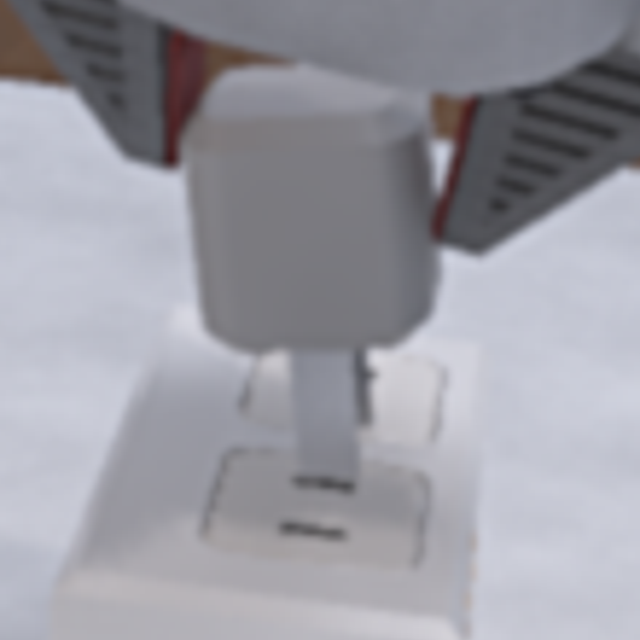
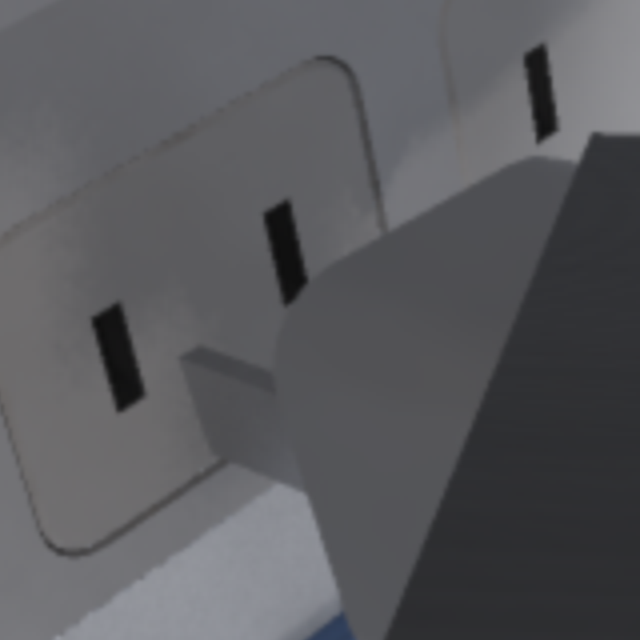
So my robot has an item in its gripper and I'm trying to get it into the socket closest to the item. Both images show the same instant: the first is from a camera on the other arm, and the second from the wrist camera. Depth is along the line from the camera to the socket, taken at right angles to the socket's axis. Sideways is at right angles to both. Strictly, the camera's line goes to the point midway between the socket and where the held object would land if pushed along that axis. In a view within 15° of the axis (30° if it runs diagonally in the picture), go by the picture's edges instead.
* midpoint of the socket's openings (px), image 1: (318, 507)
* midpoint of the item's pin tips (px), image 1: (338, 452)
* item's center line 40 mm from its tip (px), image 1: (303, 90)
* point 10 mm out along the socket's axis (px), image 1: (329, 420)
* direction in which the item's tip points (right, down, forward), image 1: [0.11, 0.88, 0.46]
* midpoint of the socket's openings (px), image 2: (205, 304)
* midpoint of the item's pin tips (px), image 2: (290, 346)
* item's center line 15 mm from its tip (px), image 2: (449, 402)
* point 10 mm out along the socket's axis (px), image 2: (315, 362)
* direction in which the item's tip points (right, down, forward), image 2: [-0.68, -0.15, 0.71]
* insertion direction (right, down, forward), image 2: [-0.74, -0.30, 0.60]
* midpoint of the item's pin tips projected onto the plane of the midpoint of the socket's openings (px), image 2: (224, 312)
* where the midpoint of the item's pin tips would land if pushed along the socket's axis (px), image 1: (332, 504)

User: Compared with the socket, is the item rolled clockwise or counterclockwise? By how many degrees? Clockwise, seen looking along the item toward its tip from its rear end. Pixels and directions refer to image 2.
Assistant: clockwise, 2°

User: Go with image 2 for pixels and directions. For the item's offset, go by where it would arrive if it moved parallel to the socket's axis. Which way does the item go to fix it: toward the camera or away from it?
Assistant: Toward the camera, 1.8 mm.

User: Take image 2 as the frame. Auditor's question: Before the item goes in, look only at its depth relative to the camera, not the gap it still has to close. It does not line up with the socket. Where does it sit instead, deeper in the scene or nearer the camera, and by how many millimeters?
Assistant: Deeper in the scene, 1.8 mm

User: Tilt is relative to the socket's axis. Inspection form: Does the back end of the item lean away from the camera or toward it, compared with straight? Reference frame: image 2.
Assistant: The back end leans 10° toward the camera.

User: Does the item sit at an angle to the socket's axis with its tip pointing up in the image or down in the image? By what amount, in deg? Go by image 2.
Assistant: down, 5°

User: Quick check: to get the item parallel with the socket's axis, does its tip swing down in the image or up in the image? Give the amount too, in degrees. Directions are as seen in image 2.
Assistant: up, 5°
